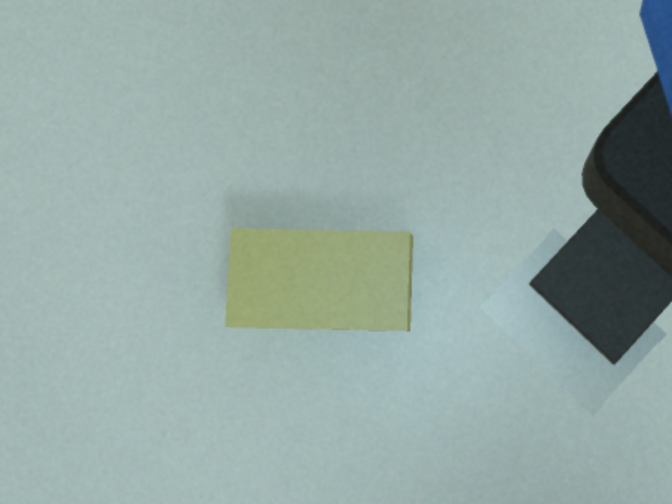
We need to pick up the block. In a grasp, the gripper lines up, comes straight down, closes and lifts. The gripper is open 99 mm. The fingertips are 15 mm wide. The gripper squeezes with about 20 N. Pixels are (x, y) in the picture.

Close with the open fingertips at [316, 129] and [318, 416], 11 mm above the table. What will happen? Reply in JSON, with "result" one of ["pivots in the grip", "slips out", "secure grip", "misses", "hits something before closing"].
{"result": "secure grip"}
